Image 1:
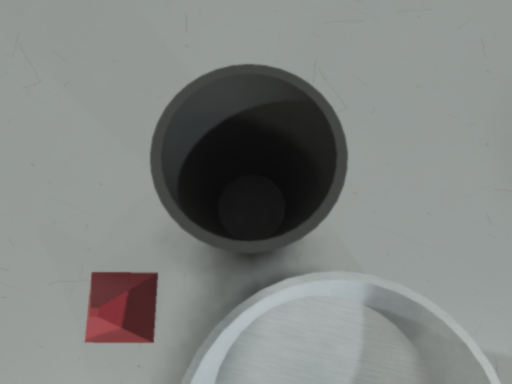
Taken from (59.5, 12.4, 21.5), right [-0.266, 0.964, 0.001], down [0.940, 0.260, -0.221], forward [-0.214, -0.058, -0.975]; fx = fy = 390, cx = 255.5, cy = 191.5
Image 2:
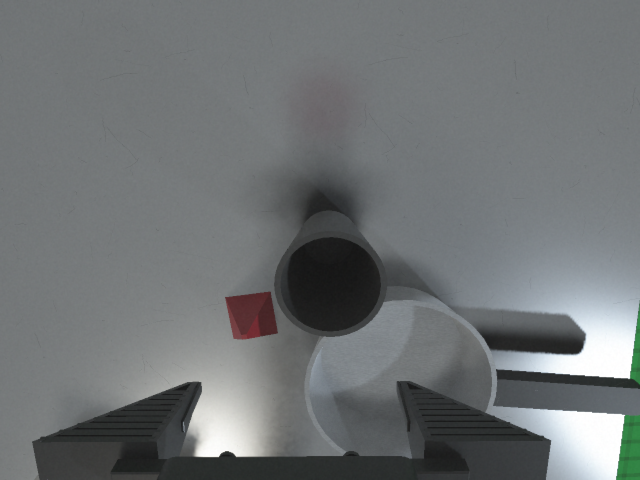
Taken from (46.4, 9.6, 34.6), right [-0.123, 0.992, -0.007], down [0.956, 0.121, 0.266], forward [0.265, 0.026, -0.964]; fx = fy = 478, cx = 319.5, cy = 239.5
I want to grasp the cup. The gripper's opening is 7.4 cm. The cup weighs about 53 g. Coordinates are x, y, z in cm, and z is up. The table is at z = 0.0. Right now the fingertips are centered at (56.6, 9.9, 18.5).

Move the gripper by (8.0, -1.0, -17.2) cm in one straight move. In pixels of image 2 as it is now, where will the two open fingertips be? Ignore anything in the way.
(237, 350) and (333, 349)

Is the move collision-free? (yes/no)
yes

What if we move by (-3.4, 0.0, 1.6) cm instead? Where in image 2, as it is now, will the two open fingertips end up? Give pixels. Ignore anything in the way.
(196, 323) and (420, 322)

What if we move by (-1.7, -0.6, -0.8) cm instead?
(193, 334) and (385, 333)
